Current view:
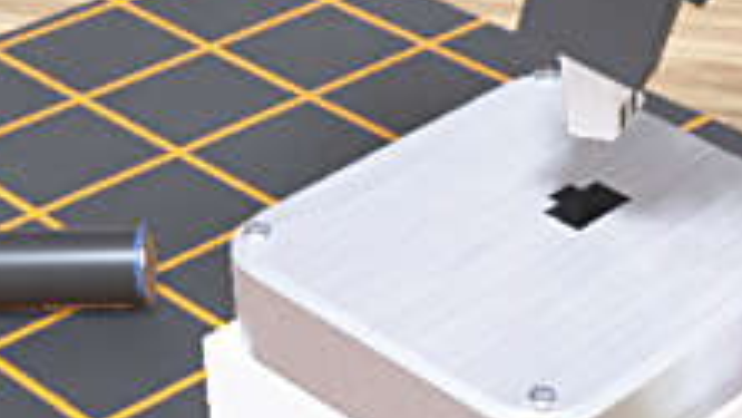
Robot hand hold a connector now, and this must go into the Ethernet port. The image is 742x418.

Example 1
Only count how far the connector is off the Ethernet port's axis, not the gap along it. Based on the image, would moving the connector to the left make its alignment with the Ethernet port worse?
No
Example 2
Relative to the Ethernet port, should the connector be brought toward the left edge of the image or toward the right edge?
It should be brought toward the left edge.
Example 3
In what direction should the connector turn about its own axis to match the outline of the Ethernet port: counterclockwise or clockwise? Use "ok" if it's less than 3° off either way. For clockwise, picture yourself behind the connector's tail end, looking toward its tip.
Clockwise
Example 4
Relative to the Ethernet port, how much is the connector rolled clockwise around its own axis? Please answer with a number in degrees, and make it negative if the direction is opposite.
-20
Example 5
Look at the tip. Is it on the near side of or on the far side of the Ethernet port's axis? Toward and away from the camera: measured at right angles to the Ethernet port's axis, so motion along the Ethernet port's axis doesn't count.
Far side
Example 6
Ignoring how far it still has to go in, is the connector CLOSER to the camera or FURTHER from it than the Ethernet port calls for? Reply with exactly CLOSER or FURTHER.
FURTHER
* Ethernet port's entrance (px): [587, 205]
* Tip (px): [606, 120]
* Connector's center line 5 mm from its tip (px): [605, 87]
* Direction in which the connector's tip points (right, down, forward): [0.00, 0.79, 0.62]
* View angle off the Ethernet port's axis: 57°
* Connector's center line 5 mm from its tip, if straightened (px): [608, 88]
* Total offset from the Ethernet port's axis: 3.5 mm
